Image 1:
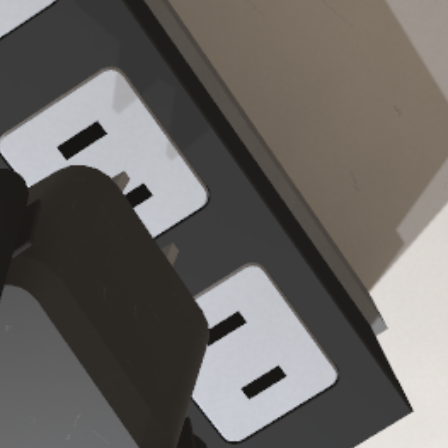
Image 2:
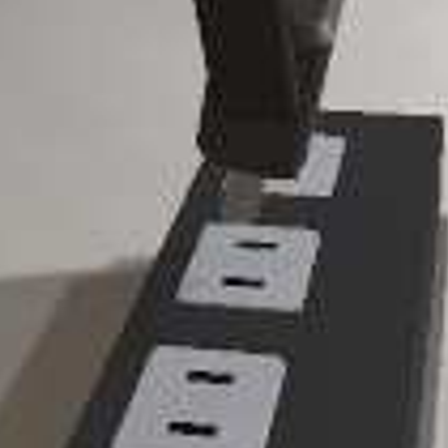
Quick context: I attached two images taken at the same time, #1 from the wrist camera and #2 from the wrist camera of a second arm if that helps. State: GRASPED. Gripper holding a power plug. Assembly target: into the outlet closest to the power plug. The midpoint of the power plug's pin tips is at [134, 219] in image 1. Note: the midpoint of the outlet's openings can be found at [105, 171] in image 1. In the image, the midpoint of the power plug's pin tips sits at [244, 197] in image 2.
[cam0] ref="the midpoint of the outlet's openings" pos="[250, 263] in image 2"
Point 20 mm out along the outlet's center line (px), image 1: [114, 233]
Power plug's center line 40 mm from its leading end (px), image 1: [59, 360]
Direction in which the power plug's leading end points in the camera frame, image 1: [0.20, -0.25, 0.95]
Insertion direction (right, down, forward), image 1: [-0.10, -0.31, 0.95]
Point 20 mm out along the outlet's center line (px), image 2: [247, 165]
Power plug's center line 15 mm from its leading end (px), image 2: [257, 135]
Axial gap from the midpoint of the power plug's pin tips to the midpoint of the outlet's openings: 11 mm
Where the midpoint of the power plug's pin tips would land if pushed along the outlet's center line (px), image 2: [246, 251]
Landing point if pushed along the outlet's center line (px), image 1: [128, 186]
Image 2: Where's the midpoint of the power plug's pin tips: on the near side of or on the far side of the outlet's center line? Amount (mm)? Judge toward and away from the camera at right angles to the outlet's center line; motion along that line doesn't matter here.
Far side, 4 mm
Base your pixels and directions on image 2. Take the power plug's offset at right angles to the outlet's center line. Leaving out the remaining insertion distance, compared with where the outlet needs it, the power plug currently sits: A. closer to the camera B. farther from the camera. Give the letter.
B
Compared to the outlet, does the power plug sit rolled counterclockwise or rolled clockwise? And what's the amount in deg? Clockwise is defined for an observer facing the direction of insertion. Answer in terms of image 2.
Counterclockwise, 1°
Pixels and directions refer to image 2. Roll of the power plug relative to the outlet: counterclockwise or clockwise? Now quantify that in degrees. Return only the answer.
Counterclockwise, 1°
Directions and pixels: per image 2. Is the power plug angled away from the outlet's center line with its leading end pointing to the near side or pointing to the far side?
Far side
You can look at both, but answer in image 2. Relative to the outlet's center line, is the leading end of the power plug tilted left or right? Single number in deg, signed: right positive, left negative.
-10
